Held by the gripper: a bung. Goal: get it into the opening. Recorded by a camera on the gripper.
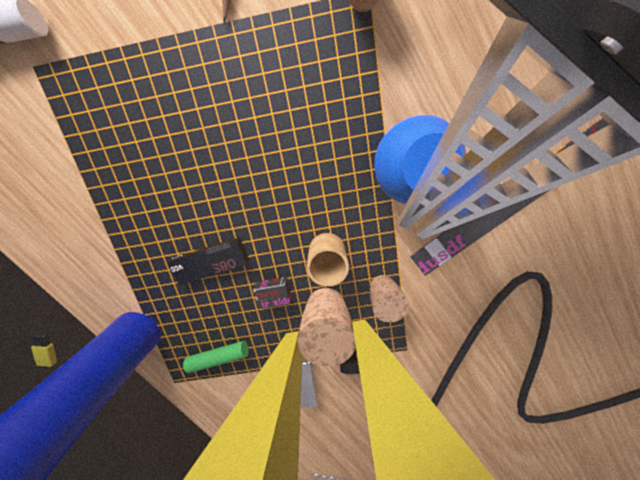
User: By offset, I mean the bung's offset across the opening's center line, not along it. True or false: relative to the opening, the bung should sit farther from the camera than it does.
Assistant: False
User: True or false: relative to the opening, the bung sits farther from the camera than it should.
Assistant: True
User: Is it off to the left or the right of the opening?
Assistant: left
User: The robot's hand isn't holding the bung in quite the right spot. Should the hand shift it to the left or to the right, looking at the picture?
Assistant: It should shift it to the right.
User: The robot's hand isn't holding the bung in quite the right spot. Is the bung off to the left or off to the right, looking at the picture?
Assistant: It's off to the left.
